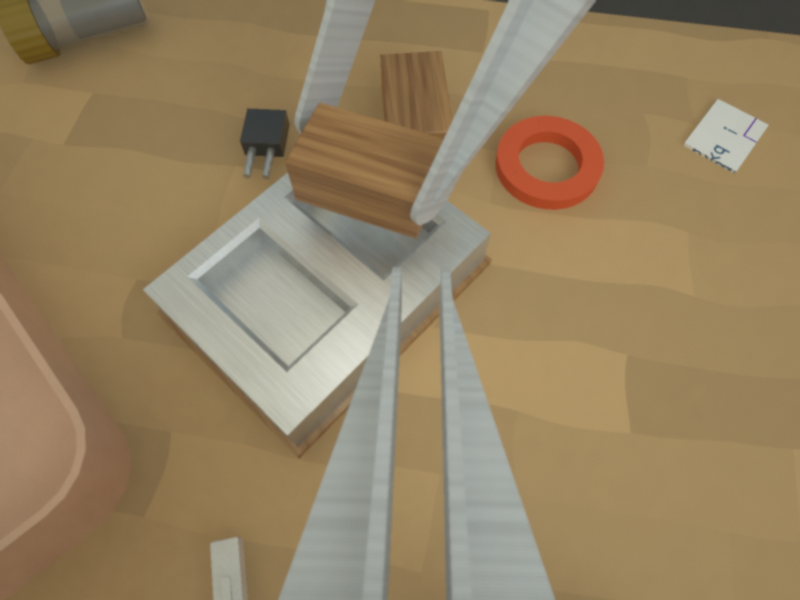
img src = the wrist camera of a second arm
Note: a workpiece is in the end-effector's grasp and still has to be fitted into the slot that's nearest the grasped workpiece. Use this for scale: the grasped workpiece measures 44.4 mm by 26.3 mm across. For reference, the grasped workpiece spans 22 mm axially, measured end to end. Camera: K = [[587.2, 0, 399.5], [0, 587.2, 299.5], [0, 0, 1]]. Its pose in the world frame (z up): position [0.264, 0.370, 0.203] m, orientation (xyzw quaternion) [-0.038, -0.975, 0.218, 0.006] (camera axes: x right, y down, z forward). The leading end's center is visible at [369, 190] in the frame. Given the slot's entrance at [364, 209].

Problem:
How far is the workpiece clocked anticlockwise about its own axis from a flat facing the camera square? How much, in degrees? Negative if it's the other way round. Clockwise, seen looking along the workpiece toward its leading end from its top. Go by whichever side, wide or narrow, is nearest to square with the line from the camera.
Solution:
-26

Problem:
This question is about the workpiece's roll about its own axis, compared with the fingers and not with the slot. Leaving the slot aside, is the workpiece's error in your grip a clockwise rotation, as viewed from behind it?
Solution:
No

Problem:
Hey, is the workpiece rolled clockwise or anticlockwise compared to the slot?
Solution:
anticlockwise

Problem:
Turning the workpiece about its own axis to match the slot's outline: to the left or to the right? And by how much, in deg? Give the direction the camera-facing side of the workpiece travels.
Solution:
left, 22°

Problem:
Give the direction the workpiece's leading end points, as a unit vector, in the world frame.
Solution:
[0.00, 0.00, -1.00]

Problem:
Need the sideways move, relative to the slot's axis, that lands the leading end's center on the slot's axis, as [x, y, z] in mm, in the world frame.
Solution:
[2.6, 0.4, 0.0]

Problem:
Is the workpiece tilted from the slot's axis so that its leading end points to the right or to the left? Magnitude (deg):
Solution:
0°

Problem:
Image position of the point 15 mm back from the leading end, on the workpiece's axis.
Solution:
[367, 163]

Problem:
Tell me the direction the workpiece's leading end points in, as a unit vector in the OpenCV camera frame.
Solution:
[0.01, 0.42, 0.91]

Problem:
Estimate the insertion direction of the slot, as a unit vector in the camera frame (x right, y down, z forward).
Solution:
[0.00, 0.43, 0.90]

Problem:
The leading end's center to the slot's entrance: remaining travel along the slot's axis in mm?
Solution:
11 mm

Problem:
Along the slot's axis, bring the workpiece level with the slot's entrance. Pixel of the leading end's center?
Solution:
[371, 207]

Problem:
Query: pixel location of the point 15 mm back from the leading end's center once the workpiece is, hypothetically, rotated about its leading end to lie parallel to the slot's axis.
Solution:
[367, 162]

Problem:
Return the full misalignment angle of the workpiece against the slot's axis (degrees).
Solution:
0°
